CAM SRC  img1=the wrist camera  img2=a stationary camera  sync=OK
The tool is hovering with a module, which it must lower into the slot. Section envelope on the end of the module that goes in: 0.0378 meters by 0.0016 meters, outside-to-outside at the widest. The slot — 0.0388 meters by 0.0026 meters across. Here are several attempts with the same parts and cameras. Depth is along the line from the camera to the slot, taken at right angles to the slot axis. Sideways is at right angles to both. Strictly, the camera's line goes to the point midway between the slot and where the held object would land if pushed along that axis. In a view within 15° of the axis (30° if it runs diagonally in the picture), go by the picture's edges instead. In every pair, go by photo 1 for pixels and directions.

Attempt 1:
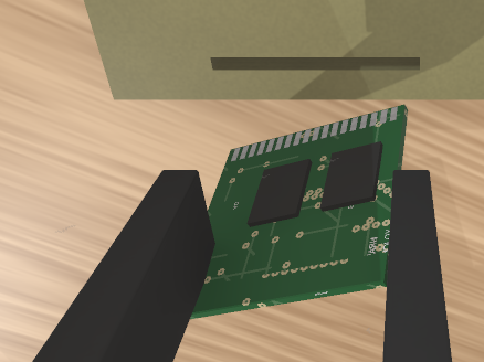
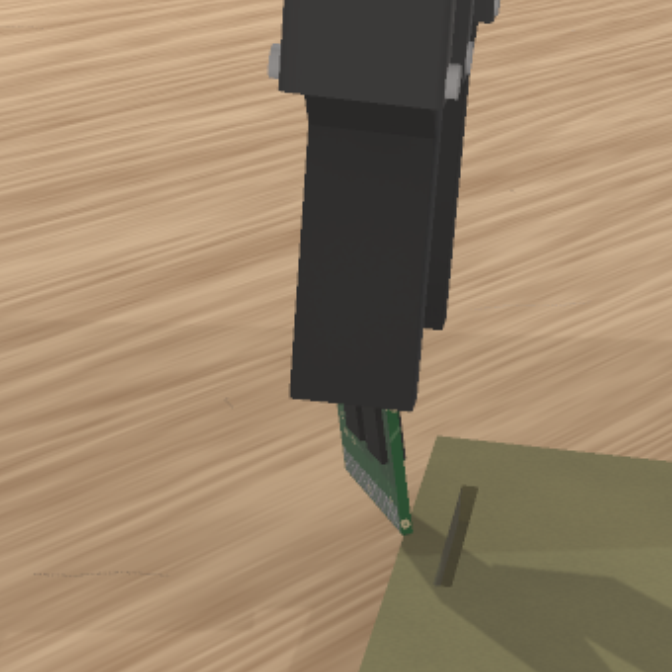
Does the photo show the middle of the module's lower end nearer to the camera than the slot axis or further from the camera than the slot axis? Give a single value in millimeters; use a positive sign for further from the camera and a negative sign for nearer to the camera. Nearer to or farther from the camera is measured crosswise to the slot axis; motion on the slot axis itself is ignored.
11.7
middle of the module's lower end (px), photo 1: (315, 130)
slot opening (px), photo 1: (315, 63)

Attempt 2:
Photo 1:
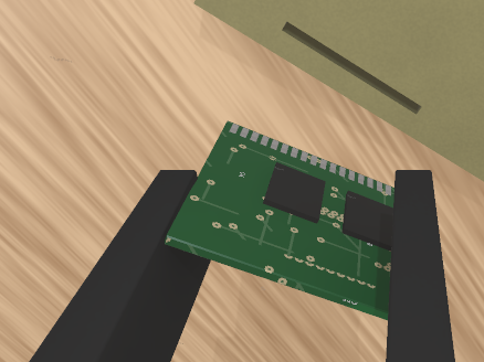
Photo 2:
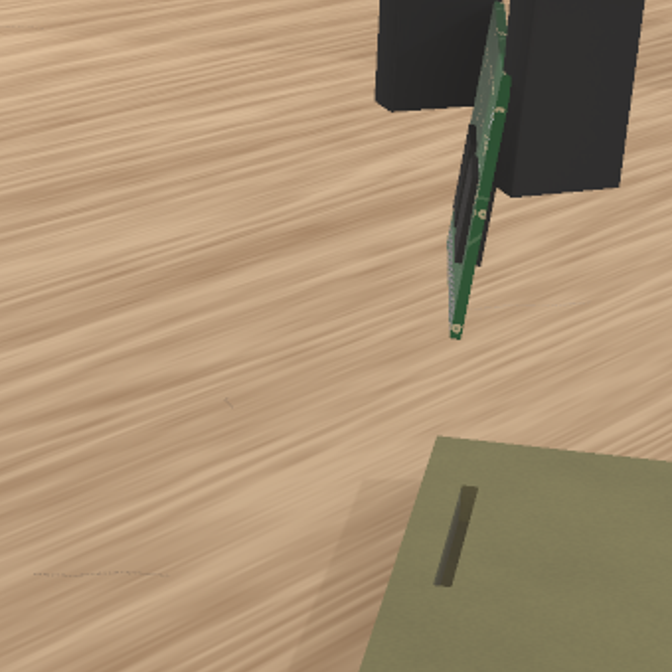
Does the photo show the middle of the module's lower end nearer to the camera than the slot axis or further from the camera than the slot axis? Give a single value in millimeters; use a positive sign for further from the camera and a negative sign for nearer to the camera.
3.9
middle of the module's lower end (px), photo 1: (318, 160)
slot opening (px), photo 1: (353, 69)

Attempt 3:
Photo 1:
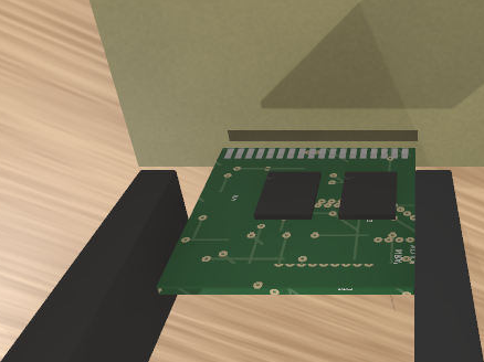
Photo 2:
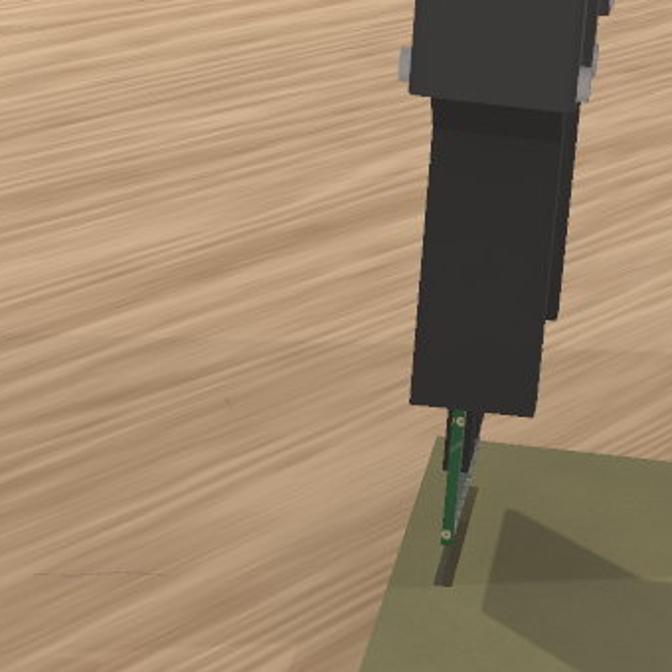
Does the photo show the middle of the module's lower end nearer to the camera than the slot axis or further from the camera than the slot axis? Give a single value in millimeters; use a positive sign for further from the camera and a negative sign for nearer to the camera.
0.0
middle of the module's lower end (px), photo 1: (319, 151)
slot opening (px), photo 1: (323, 135)
